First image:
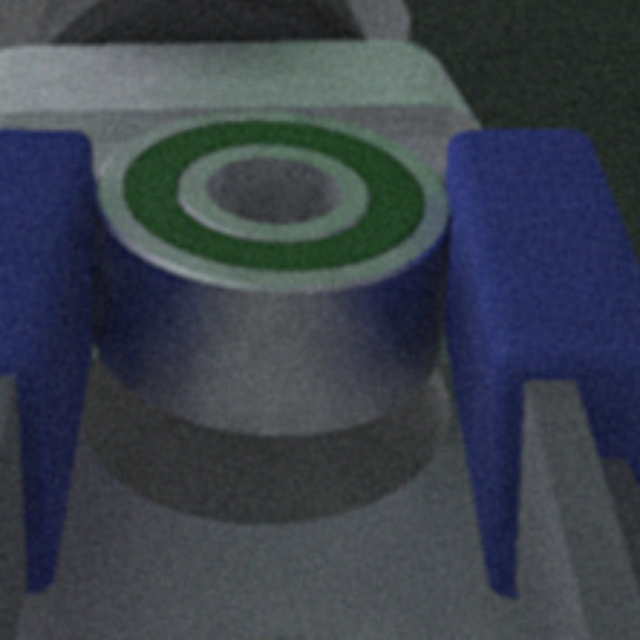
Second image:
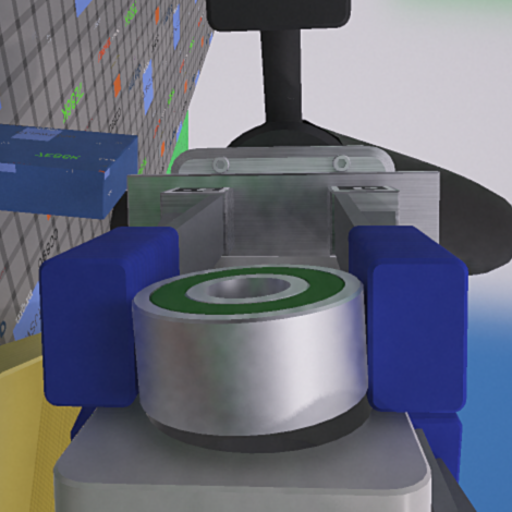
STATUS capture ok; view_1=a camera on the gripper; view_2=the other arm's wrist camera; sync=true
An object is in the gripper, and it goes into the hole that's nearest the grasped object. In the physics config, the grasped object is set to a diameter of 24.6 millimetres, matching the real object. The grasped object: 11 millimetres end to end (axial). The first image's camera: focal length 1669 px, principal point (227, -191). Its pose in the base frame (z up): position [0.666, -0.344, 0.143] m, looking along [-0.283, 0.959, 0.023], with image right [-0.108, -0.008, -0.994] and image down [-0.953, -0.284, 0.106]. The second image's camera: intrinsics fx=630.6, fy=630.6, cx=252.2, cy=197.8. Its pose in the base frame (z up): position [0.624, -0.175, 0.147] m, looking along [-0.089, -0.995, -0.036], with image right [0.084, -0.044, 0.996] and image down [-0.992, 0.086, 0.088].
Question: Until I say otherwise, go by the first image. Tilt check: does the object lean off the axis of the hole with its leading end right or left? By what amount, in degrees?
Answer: Left, 3°

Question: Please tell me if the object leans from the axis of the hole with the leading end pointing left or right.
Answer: Left

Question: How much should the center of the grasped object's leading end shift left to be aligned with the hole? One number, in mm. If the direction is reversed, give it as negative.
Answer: 0.2

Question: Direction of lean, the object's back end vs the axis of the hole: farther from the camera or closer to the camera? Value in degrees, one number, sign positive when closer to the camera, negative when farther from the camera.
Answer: -1

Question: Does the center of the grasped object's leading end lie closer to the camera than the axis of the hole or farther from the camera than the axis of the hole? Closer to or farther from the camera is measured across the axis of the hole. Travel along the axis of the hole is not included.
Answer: Farther

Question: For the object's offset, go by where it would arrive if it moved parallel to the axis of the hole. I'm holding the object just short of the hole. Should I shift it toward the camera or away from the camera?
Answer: I should shift it toward the camera.
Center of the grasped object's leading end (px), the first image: (265, 324)
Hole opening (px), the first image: (262, 396)
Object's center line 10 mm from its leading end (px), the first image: (273, 197)
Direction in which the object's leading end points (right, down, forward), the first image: [-0.05, 0.96, 0.28]
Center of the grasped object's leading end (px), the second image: (254, 382)
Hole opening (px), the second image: (258, 399)
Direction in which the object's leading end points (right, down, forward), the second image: [0.07, 0.99, 0.09]
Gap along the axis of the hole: 3.3 mm
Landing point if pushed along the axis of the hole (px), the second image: (254, 412)
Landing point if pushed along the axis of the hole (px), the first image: (265, 365)
